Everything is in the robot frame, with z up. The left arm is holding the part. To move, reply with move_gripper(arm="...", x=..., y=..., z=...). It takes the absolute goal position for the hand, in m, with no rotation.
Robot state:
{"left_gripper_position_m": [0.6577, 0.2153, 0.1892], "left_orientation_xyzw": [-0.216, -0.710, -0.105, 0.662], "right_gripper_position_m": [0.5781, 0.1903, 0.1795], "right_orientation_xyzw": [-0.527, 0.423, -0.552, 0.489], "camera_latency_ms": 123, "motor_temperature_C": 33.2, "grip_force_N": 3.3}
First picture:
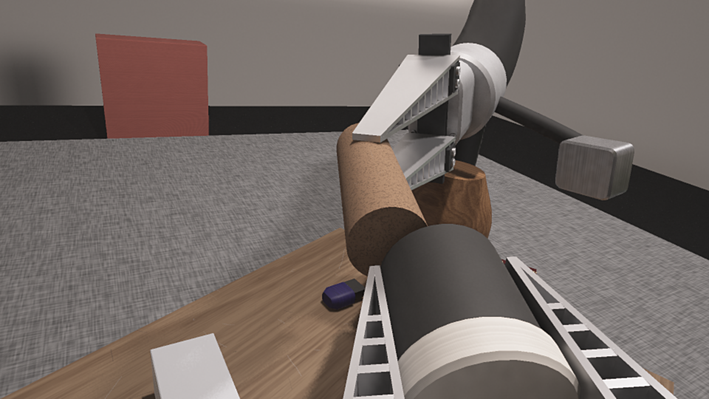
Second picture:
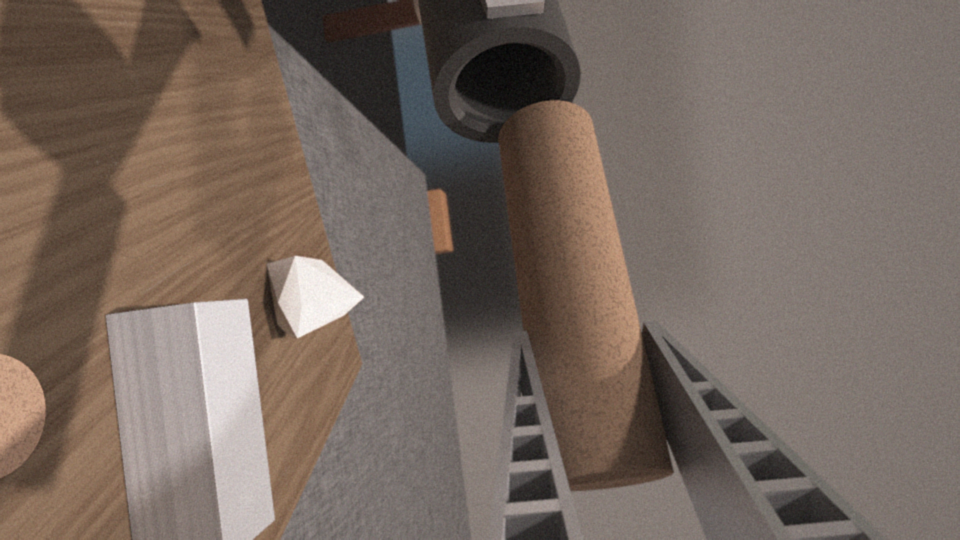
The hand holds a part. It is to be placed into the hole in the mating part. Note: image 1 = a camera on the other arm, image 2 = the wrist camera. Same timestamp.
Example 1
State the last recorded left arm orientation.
[-0.216, -0.710, -0.105, 0.662]
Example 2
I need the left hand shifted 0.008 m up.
move_gripper(arm="left", x=0.6577, y=0.2153, z=0.1972)
